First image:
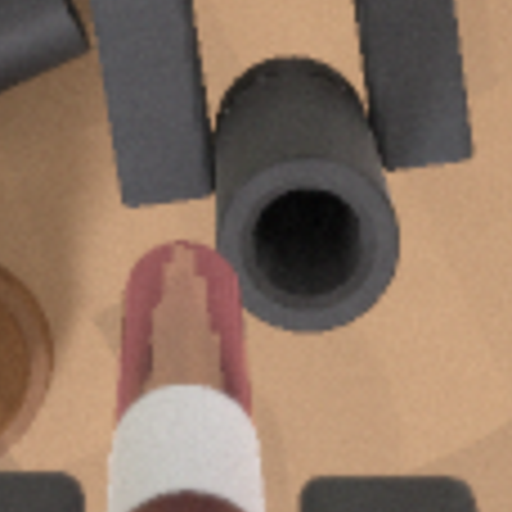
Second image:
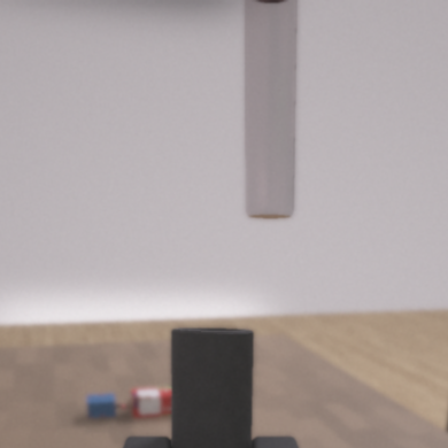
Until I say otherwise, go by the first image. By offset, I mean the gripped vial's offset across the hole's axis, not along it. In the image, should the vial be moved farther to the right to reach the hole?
Yes
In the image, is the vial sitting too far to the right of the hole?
No
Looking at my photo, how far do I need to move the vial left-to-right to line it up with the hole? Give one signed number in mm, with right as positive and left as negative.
+9.9 mm
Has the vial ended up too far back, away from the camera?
No
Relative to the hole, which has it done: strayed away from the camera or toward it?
toward
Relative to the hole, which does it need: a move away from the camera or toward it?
away
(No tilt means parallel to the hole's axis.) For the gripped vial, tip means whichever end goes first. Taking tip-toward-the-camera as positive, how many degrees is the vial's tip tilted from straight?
-2 degrees
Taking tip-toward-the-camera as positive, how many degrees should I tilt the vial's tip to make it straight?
2 degrees
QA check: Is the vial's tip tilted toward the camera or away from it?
The tip is tilted 2° away from the camera.
